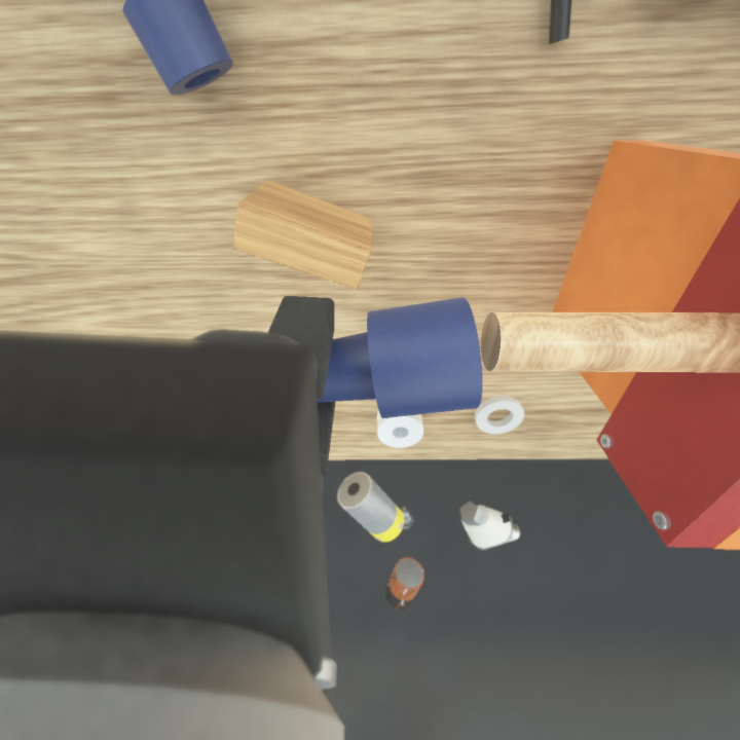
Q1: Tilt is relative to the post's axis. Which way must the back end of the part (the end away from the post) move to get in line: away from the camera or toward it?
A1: Toward it

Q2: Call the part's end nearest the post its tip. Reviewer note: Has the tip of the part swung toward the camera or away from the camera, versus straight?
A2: The tip has swung 6° toward the camera.

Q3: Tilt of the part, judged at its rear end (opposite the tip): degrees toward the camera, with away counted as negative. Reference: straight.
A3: -6°

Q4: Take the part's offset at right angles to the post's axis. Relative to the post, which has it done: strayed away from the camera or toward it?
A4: toward

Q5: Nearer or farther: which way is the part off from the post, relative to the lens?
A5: Nearer

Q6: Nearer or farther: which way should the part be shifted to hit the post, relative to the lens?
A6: Farther

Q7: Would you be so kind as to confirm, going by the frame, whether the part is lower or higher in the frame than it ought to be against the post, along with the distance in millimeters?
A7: Lower, 2.7 mm

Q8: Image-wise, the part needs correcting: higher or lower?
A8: Higher

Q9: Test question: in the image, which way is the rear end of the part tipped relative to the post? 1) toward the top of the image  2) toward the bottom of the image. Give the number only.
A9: 2
